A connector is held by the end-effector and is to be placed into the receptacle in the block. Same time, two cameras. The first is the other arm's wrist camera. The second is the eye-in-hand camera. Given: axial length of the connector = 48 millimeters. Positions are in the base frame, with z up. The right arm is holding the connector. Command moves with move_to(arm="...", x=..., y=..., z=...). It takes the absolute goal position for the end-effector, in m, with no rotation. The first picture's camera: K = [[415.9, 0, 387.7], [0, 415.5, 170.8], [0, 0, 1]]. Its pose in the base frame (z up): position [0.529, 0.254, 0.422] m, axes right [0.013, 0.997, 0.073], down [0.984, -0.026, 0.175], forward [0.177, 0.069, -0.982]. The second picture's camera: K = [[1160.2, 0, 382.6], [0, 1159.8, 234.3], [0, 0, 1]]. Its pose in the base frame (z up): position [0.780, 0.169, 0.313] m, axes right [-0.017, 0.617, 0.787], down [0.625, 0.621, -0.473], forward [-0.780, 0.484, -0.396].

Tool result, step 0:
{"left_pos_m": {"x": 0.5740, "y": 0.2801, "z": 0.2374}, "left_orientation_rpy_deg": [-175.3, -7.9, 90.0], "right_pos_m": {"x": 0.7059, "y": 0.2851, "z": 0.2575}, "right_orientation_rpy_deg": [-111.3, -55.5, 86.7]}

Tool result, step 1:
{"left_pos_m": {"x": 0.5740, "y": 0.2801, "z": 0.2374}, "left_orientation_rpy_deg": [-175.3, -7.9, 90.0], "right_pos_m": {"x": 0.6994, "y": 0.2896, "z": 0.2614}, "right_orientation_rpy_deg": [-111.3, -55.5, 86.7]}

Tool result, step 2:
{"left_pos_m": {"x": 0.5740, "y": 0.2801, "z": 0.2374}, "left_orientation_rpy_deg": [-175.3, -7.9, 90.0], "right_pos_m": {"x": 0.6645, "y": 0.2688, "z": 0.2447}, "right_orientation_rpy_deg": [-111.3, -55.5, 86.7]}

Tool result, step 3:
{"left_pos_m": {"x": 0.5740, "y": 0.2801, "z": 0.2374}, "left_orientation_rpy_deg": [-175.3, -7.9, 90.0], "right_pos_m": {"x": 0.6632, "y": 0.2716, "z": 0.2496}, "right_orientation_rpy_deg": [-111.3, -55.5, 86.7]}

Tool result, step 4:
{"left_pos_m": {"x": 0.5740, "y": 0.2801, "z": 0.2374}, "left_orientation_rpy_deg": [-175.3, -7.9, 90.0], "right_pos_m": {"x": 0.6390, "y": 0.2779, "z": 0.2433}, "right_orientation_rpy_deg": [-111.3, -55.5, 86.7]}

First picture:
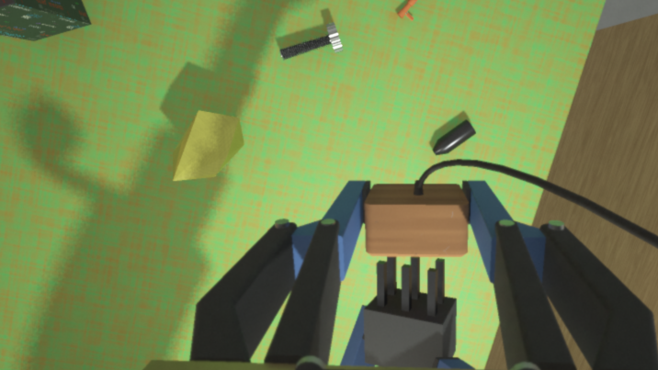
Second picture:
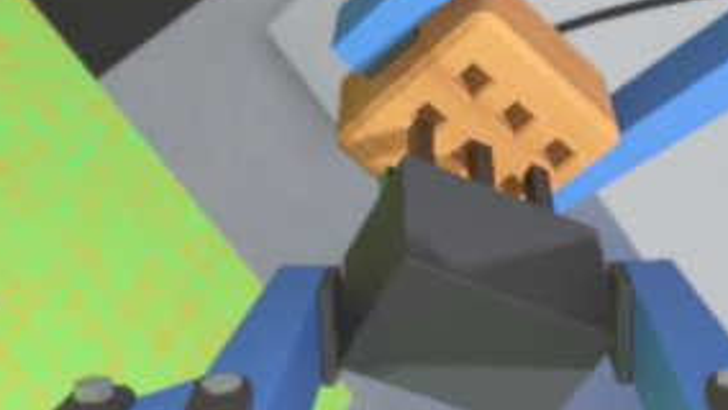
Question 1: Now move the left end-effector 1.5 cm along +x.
move_to(arm="left", x=0.5890, y=0.2801, z=0.2374)
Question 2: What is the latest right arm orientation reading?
[-111.3, -55.5, 86.7]
